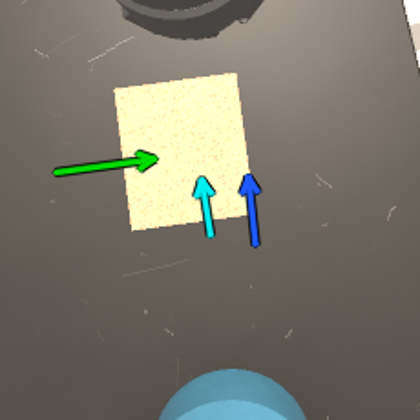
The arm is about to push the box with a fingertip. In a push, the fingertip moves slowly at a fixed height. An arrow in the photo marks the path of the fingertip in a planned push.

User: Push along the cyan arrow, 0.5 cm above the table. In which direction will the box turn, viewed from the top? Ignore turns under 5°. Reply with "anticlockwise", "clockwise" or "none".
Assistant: none
